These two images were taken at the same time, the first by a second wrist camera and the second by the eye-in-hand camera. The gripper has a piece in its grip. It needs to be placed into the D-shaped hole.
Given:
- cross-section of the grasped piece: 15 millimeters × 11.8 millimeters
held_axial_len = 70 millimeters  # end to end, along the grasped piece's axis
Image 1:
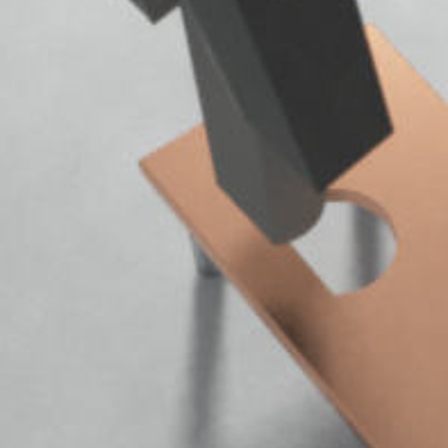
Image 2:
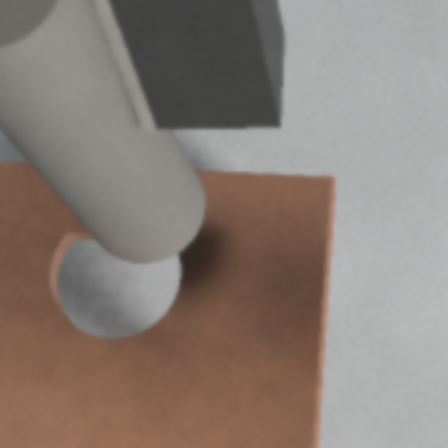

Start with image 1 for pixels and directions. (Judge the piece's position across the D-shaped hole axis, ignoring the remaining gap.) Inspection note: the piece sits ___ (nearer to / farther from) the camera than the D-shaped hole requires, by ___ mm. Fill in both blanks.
Farther from, 1 mm

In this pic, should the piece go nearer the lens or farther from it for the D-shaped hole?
Nearer

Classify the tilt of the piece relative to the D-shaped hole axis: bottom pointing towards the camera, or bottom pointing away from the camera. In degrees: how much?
Away, 1°

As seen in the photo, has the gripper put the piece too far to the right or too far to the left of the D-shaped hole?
It has put it too far to the left.

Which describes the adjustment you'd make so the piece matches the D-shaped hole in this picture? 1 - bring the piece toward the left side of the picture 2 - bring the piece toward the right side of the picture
2
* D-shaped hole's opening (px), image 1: [336, 240]
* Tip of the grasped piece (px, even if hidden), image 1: [270, 200]
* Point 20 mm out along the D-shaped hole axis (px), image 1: [332, 166]
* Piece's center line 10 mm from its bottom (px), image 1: [265, 162]
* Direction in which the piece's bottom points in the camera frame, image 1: [-0.10, 0.46, 0.88]
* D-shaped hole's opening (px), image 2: [115, 273]
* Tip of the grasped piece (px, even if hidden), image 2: [147, 207]
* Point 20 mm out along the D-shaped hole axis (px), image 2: [79, 236]
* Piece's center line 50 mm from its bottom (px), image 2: [46, 63]
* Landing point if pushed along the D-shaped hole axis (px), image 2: [161, 228]
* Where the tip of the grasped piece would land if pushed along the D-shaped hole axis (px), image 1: [275, 236]

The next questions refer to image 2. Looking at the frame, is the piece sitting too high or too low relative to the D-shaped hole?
Too high

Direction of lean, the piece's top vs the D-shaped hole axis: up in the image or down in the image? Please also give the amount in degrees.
Up, 1°
